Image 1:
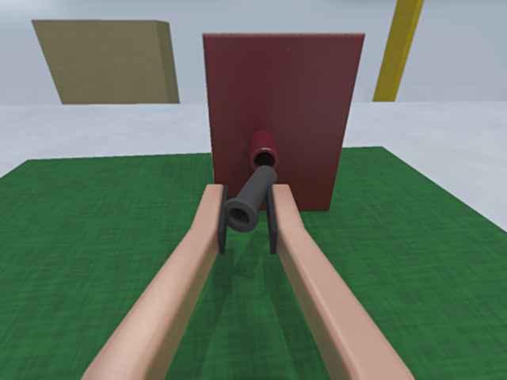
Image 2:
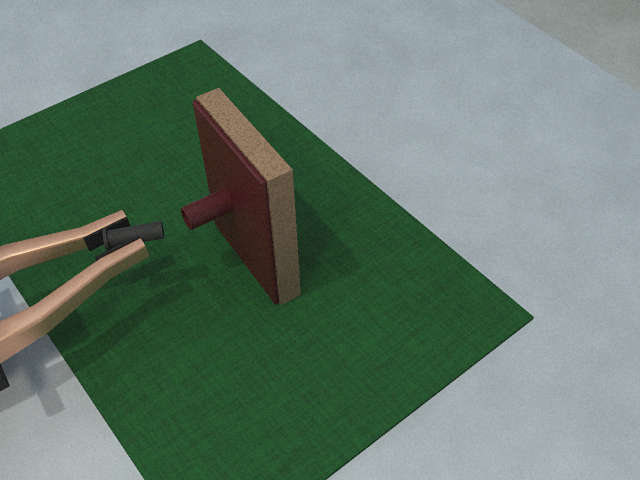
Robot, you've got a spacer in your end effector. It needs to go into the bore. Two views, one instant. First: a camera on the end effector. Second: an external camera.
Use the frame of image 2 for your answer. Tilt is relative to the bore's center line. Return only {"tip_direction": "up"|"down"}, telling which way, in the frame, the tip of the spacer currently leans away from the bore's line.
{"tip_direction": "down"}
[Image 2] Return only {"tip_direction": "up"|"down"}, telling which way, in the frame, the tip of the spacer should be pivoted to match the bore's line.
{"tip_direction": "up"}
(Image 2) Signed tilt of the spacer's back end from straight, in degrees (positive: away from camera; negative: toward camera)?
+15°
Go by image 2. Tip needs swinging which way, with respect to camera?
Away from the camera.
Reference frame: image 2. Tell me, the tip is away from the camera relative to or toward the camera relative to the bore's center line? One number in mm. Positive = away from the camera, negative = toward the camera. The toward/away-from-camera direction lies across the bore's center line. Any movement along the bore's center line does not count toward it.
0.0
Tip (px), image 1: [266, 175]
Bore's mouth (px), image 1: [264, 161]
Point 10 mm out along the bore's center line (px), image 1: [265, 170]
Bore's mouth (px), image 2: [185, 219]
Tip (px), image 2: [162, 229]
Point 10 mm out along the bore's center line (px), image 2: [170, 226]
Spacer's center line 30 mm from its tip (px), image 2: [110, 239]
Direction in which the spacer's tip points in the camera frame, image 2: [0.98, -0.18, 0.11]
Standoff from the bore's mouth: 14.9 mm
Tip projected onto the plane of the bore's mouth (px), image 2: [185, 219]
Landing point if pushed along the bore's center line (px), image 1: [264, 161]
